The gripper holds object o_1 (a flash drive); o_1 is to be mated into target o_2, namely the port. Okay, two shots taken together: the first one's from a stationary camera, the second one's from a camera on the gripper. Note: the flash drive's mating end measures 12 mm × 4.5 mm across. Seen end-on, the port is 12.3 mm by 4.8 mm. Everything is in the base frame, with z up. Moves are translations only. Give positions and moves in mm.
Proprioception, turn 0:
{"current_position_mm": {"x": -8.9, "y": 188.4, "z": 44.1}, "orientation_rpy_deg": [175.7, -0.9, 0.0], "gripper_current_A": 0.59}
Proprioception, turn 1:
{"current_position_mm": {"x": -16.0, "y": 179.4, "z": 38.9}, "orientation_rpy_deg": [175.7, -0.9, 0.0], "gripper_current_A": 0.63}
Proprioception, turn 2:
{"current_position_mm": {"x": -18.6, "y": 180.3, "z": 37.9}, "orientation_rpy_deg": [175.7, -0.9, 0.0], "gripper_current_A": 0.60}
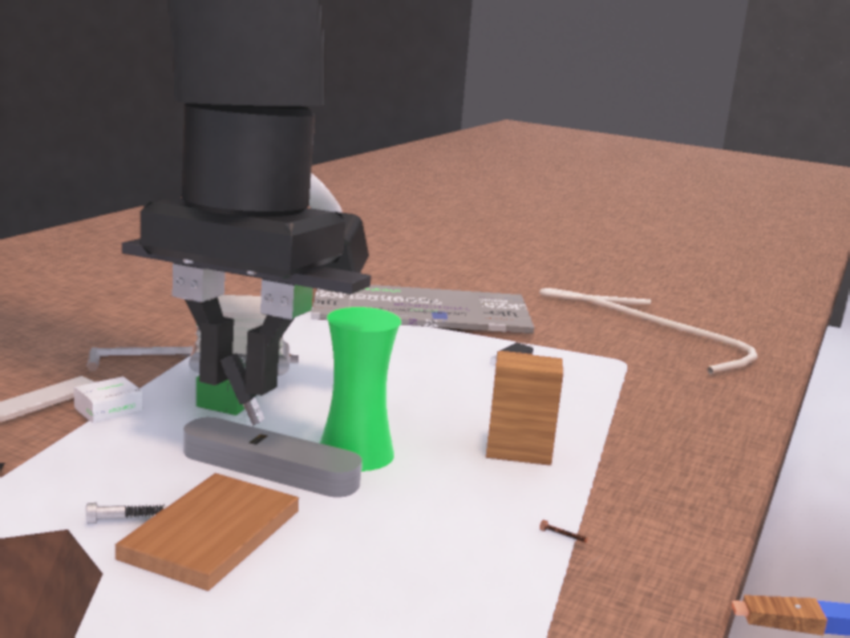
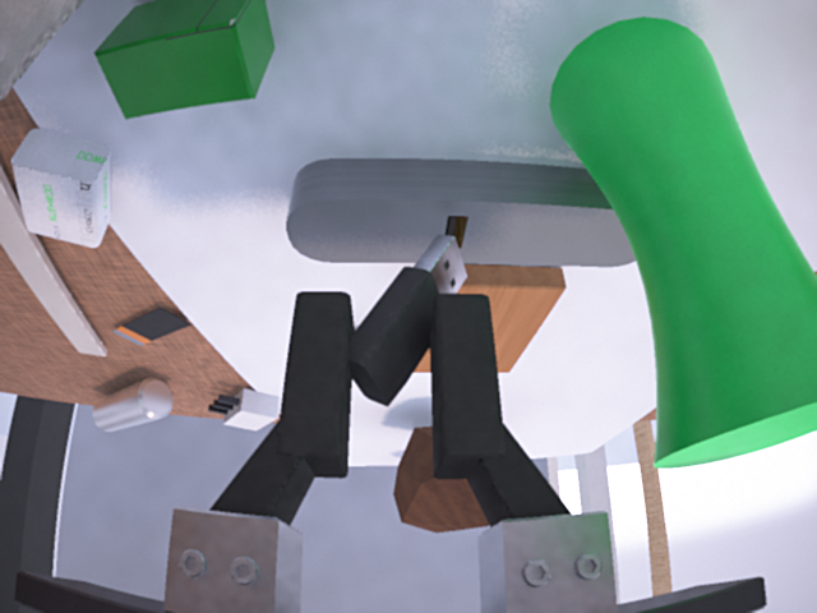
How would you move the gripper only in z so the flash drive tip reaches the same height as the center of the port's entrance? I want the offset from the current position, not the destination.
{"x": 0.0, "y": 0.0, "z": -8.1}

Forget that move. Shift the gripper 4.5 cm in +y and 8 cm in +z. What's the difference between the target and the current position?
{"x": 0.0, "y": 45.0, "z": 80.0}

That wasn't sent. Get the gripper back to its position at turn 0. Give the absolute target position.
{"x": -8.9, "y": 188.4, "z": 44.1}
